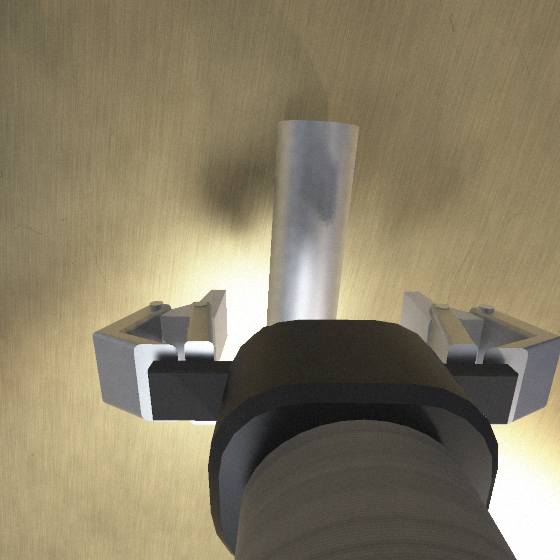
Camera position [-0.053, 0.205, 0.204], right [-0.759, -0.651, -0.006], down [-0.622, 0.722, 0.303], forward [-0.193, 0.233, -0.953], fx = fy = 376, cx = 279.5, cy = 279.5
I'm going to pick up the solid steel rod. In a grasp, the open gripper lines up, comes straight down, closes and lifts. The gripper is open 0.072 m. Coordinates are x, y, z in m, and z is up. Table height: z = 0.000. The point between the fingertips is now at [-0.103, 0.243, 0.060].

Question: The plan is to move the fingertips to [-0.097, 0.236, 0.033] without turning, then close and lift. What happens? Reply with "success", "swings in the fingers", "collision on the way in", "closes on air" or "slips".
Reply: slips
